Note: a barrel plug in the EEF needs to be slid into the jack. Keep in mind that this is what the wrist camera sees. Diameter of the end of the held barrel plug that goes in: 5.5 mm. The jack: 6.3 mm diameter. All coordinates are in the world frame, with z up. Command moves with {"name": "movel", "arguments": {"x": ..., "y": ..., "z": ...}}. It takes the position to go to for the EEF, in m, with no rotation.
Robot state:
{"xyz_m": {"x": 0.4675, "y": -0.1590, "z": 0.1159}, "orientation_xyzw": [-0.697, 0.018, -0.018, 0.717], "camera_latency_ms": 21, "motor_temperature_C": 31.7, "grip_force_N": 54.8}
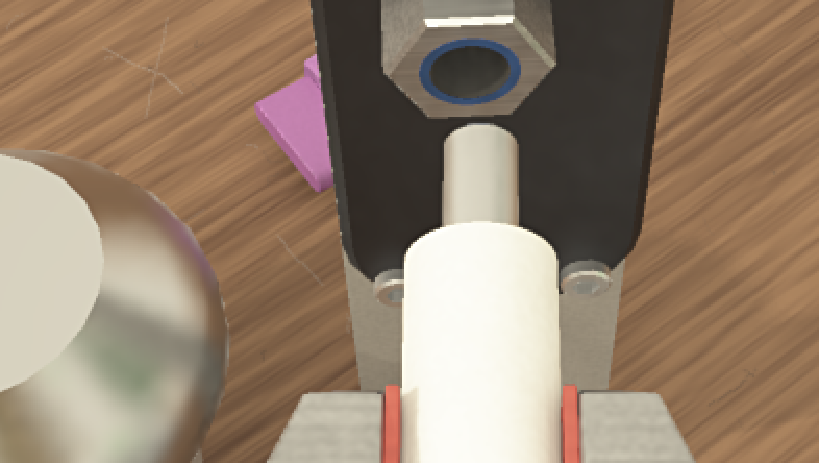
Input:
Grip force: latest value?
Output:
54.8 N

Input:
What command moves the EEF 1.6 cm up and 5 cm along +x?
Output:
{"name": "movel", "arguments": {"x": 0.5175, "y": -0.1590, "z": 0.1319}}
